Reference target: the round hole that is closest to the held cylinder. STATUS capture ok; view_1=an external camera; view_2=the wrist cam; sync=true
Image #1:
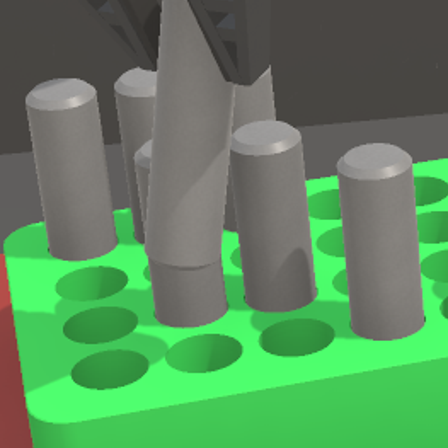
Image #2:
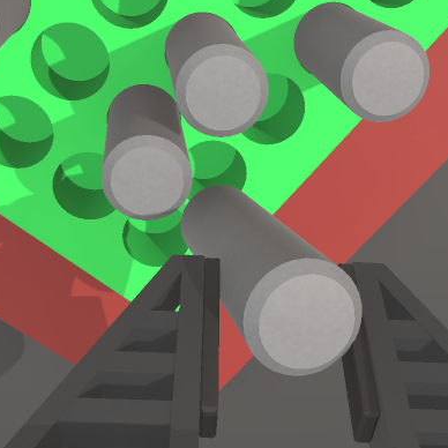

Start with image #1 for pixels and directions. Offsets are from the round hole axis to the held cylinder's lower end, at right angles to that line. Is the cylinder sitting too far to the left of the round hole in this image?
Yes
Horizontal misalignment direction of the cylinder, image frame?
left
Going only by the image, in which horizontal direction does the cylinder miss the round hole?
Leftward
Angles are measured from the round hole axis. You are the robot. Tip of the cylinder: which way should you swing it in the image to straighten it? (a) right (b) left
a
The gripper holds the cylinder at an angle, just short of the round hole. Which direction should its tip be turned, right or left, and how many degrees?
Right, 11 degrees
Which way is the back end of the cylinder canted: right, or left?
It's canted right.
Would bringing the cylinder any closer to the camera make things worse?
Yes
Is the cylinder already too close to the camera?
Yes
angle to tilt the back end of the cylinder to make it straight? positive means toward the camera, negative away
+4°
